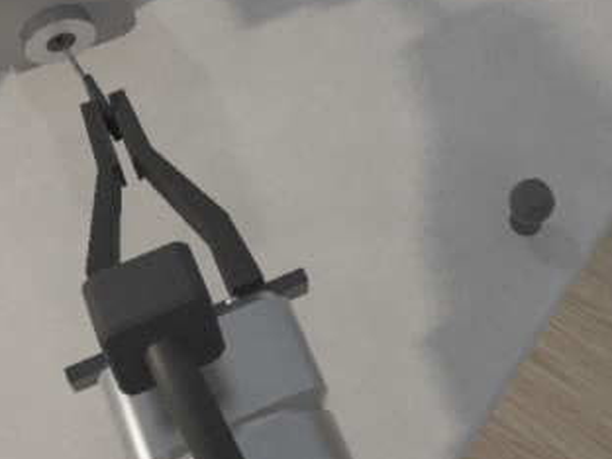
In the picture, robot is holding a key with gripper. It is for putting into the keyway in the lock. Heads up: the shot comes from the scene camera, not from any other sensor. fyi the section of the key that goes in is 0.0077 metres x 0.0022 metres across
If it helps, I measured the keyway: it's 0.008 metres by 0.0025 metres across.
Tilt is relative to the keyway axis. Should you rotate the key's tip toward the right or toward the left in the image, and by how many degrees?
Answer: Toward the right, 9°
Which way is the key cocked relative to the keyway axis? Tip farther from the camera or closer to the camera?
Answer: farther
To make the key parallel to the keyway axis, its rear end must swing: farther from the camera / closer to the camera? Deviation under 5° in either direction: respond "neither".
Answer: farther
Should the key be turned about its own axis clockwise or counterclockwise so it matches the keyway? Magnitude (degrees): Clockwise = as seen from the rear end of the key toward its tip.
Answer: Can't tell exactly from this view: probably between 35° clockwise and 10° counterclockwise. A closer look or another angle would help.
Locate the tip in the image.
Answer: (60, 42)
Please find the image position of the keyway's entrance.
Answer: (61, 42)
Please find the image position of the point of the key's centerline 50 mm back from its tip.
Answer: (110, 119)
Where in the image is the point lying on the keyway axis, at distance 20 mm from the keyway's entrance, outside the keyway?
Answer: (74, 78)
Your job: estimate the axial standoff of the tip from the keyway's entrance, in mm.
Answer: 0.4 mm
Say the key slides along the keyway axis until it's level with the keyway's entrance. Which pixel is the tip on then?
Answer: (60, 41)
